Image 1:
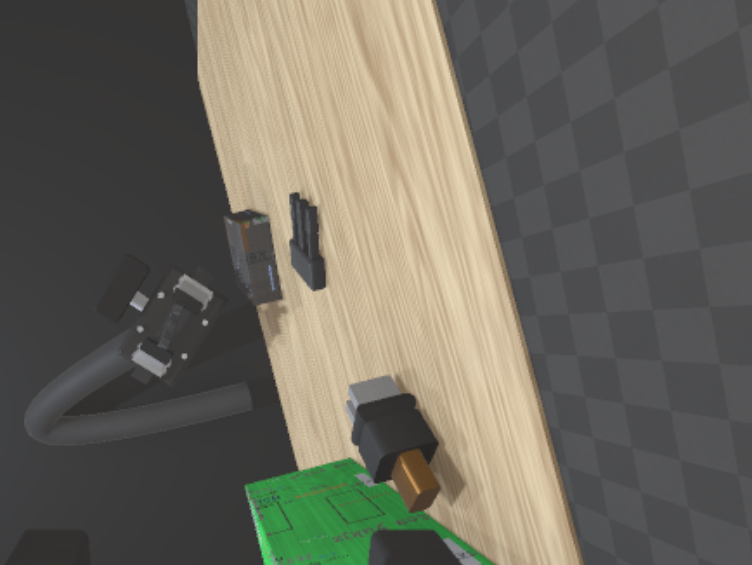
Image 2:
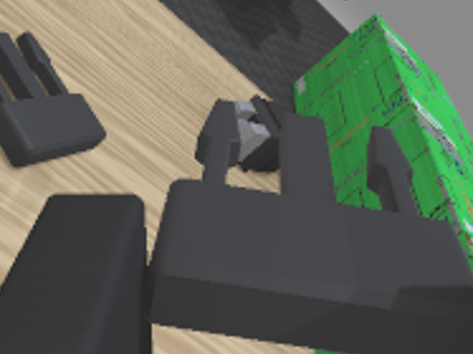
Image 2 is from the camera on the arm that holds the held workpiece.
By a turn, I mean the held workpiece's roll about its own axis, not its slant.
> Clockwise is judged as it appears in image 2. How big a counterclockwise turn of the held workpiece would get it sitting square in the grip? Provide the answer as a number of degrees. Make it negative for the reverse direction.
11
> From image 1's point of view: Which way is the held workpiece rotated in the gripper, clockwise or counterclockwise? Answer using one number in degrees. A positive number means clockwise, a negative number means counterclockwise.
-11
